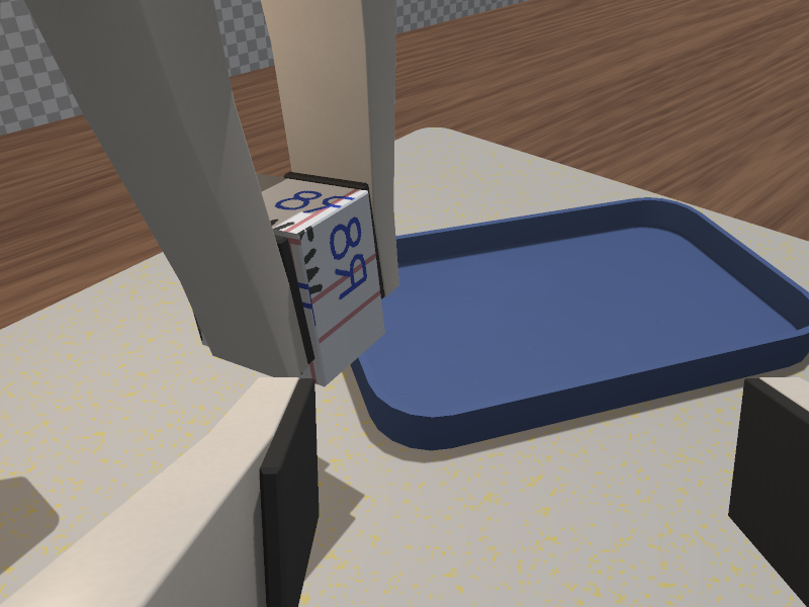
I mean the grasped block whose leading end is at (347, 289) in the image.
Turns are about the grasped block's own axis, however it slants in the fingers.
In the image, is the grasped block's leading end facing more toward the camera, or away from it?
toward
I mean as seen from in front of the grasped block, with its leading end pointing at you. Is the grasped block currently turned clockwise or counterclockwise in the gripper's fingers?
clockwise
